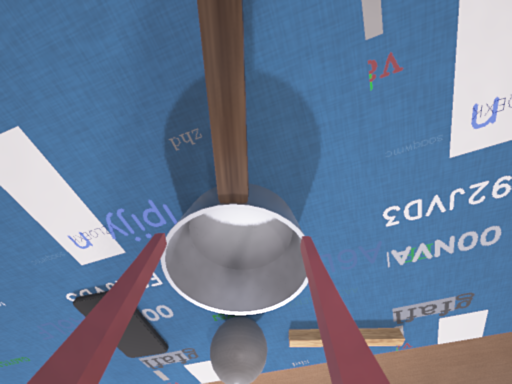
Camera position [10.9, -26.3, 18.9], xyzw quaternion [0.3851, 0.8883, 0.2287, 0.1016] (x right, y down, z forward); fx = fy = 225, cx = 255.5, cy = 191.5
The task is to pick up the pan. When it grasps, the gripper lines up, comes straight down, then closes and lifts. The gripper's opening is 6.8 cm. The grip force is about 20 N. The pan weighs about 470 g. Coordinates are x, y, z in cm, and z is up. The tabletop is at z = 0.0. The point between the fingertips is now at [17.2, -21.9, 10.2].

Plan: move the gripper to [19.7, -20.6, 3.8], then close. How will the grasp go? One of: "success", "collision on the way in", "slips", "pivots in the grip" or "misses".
collision on the way in

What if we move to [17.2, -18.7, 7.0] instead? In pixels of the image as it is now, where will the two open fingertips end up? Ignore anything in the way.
[223, 232] and [324, 234]
